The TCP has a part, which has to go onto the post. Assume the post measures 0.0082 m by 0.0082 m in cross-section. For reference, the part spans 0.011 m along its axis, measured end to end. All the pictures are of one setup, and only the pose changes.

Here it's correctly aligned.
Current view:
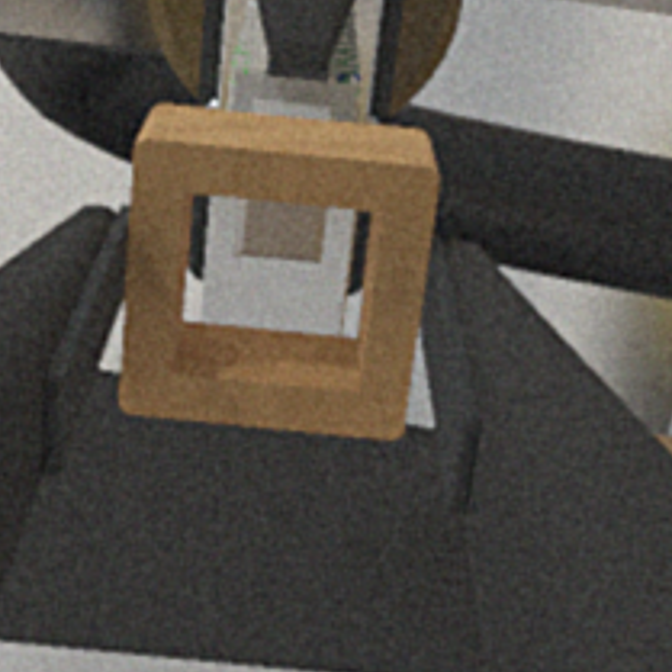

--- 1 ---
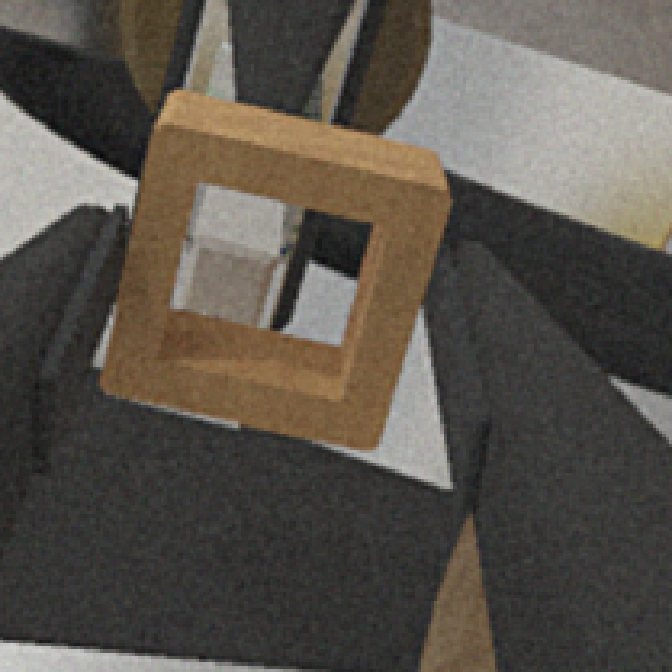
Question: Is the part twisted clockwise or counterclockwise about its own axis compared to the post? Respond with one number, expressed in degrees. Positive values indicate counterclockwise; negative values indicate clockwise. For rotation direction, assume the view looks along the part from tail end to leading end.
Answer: 2
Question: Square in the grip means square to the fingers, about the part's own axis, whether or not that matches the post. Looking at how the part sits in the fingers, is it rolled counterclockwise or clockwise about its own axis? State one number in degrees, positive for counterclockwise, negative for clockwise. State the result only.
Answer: -8
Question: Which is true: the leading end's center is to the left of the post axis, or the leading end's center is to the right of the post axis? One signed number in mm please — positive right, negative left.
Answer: 3.9

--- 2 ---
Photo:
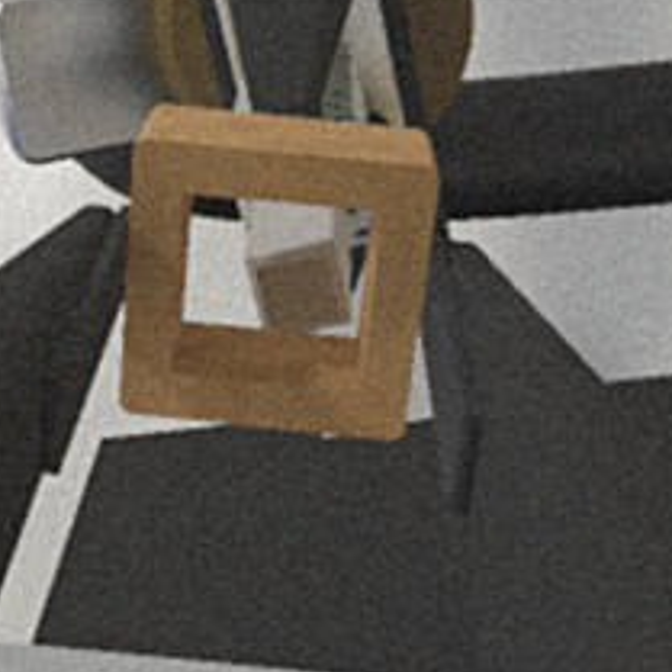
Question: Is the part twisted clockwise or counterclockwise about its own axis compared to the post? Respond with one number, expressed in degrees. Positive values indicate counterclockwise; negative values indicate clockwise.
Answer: -18
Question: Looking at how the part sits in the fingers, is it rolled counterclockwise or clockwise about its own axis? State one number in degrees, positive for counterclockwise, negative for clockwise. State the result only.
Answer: 0
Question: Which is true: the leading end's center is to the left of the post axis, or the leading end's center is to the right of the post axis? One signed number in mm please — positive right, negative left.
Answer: -2.1

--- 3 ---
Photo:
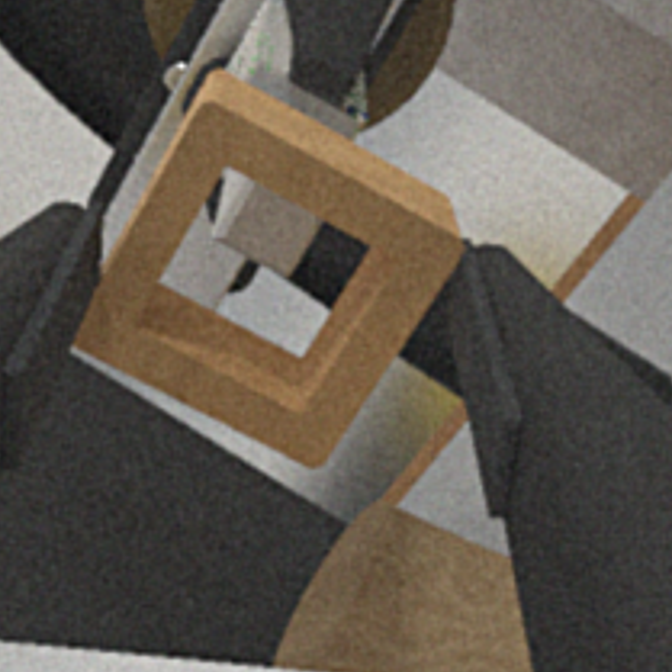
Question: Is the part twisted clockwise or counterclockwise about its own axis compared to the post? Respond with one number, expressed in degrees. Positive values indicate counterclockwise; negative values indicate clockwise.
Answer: 0
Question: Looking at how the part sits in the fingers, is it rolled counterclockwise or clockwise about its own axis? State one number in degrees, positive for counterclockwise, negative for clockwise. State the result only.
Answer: -24
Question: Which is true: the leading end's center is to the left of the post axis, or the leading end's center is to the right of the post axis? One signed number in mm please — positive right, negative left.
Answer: 0.1

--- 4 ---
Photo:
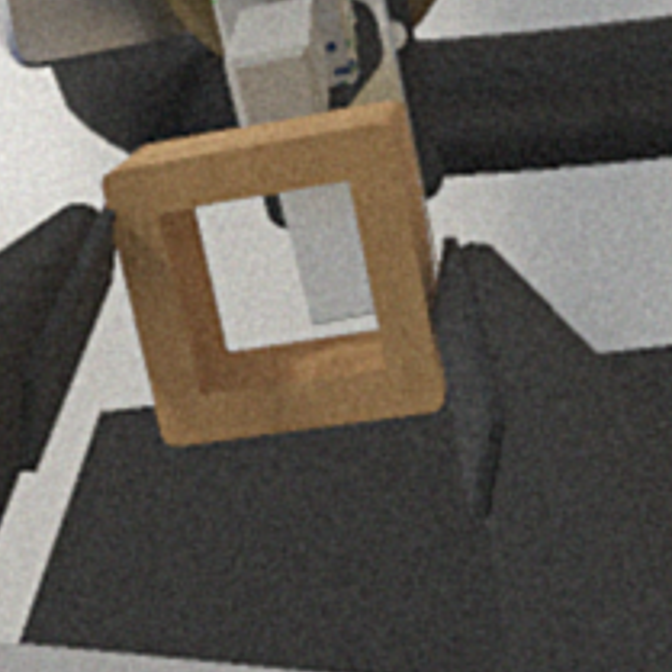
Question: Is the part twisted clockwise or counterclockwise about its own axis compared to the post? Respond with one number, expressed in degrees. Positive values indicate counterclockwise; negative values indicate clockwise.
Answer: -1
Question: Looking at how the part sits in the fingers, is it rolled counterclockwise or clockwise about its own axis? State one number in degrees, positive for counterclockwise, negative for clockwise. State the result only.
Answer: 18
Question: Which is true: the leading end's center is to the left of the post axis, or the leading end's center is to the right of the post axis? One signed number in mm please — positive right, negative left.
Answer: 3.1

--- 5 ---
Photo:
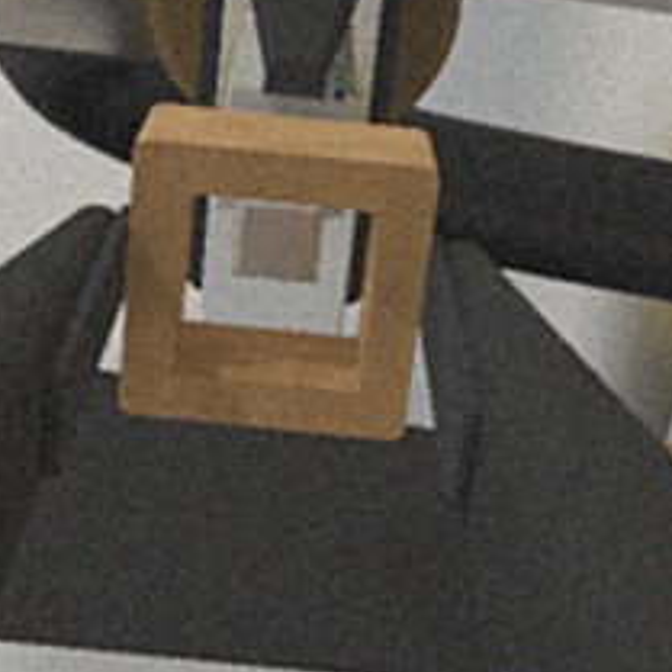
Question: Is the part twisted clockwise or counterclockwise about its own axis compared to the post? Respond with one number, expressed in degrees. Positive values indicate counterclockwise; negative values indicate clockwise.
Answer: 0
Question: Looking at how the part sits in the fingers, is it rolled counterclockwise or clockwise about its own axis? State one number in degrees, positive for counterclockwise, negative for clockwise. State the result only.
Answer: 0
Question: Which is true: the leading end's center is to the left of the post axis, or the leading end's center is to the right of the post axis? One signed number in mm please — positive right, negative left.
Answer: 0.2

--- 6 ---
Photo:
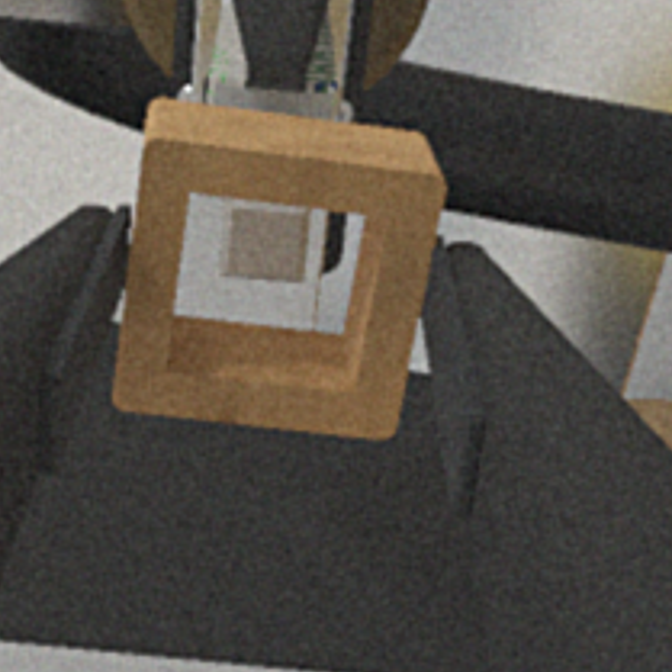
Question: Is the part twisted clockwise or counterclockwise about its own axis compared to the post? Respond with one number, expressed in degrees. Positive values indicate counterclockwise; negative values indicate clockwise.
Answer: -3
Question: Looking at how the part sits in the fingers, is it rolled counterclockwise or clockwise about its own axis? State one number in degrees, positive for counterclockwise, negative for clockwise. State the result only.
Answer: -3
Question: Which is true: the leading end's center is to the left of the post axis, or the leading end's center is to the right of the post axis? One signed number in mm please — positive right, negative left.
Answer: 0.5

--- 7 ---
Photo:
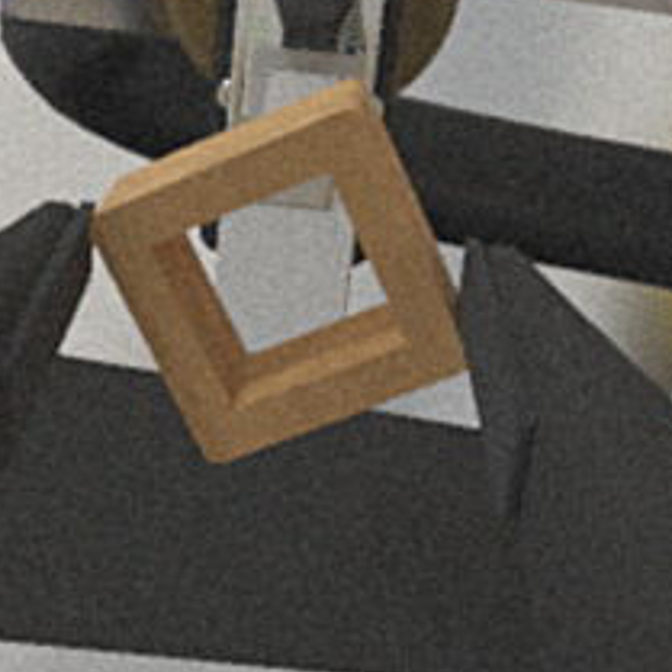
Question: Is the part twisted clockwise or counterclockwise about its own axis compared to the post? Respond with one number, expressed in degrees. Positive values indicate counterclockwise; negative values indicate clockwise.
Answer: 30
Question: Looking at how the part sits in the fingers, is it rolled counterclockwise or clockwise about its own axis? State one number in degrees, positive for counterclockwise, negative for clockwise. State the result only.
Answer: 30
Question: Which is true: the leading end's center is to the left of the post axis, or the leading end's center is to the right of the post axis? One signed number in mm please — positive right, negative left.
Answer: 0.0
